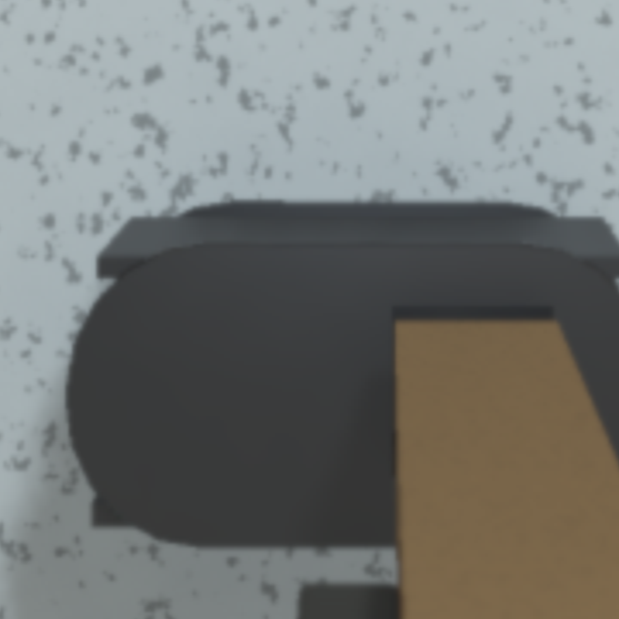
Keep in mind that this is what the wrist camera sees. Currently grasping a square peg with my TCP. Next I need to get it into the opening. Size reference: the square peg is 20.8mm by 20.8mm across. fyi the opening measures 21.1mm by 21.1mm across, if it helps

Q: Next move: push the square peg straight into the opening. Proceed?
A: Yes. It's lined up and straight, so slide it straight in.
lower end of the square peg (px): (476, 407)
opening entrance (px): (472, 390)
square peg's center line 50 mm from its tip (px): (501, 535)
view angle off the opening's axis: 13.4°
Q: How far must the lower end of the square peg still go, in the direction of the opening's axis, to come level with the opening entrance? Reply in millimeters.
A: Unclear when looking along the axis: roughly 0 to 14 mm. A side view would help.
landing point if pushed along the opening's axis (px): (473, 391)
